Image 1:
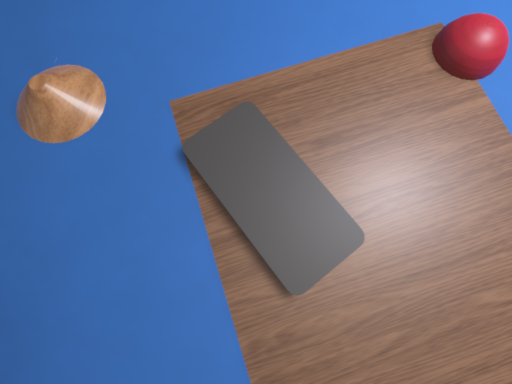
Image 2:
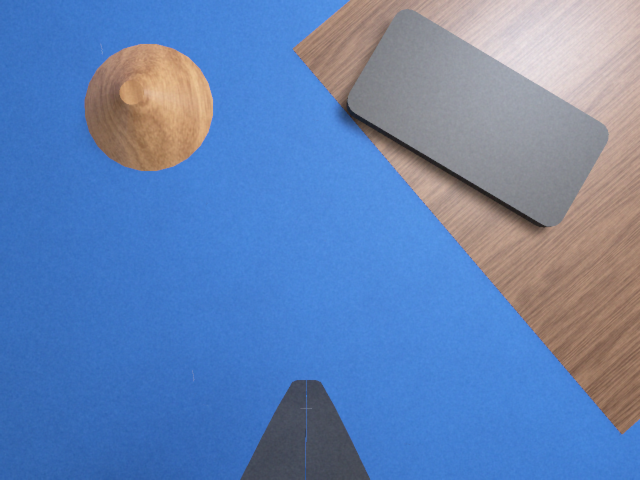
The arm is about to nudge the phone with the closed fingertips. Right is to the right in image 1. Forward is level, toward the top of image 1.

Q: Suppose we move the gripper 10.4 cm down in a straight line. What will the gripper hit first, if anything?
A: Nothing
